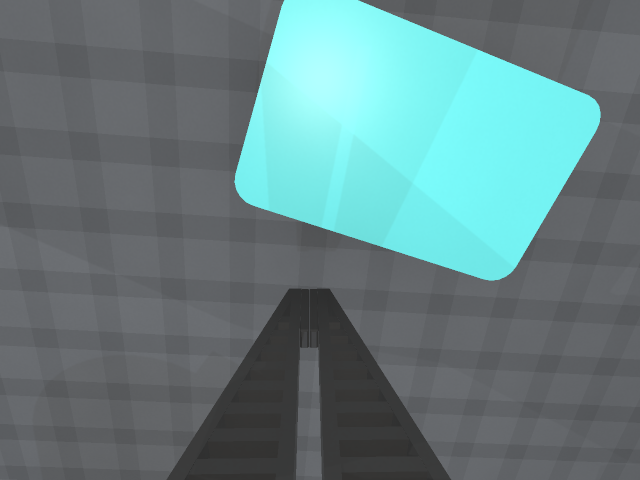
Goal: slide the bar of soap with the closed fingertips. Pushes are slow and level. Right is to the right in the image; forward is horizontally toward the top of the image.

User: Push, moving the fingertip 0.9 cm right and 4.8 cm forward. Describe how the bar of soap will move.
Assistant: It slides, and turns clockwise by about 20° (seen from above).
